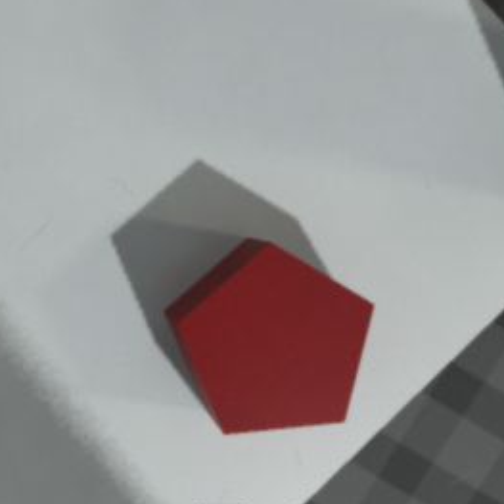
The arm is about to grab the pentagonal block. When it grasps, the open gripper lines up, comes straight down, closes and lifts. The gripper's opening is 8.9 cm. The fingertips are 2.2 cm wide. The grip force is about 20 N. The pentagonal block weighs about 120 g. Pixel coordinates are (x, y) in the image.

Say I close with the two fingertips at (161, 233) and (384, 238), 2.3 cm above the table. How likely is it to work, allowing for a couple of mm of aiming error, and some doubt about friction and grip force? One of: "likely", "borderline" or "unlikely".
unlikely
